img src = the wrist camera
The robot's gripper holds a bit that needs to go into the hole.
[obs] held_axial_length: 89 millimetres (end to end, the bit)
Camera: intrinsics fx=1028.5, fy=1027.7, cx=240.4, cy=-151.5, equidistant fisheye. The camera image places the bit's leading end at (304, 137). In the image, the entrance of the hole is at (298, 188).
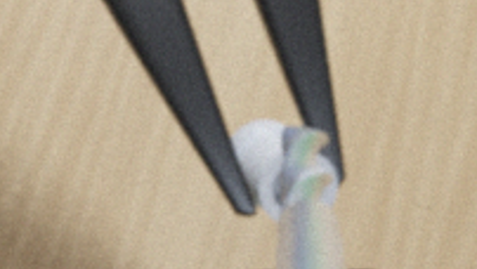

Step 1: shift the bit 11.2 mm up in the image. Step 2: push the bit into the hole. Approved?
Not yet. That move goes the wrong way. Tilt the bit's tail end 13° right and 8° up in the image, pivoting on its leading end. Move the bit 11.2 mm down in the image. Then push it straight in.

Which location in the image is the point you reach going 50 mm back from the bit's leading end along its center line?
(308, 227)

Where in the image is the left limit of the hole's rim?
(272, 189)

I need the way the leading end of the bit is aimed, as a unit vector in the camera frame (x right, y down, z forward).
[0.05, -0.01, 1.00]

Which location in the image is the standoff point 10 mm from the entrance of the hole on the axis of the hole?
(310, 197)

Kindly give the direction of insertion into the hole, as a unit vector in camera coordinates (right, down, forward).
[-0.18, 0.13, 0.97]

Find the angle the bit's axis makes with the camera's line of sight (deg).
17°

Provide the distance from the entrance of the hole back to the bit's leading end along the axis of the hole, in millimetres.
3.2 mm

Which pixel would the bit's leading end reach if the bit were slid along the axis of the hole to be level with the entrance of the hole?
(300, 135)

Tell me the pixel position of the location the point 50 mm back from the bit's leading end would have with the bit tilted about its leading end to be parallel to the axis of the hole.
(380, 180)
